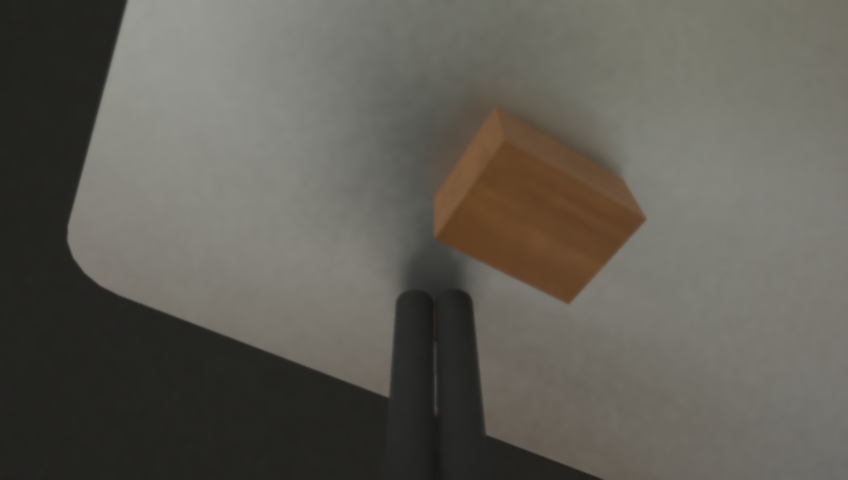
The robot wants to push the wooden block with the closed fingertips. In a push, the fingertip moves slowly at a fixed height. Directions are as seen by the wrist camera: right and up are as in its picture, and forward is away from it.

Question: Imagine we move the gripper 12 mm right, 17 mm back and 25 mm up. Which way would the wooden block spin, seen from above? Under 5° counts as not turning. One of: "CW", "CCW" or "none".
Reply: CW

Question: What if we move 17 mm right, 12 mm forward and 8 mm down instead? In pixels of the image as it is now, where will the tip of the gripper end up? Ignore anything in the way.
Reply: (504, 348)
